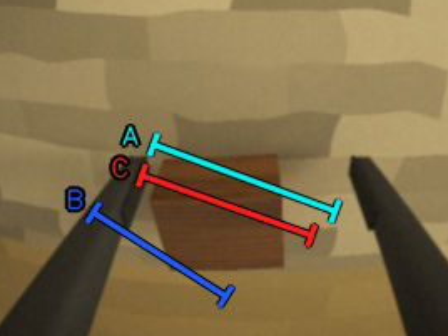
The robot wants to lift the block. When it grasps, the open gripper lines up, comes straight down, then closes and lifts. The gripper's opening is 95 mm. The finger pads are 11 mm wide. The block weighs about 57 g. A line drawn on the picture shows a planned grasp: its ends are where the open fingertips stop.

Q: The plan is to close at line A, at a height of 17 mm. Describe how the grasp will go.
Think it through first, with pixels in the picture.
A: Open fingertips: (153, 144) and (335, 211)
Way in: clear.
The fingers overlap it by 16 mm from their tips.
They meet a corner or a slope.
That's too steep for friction to hold.
Answer: It slips out as the fingers close.
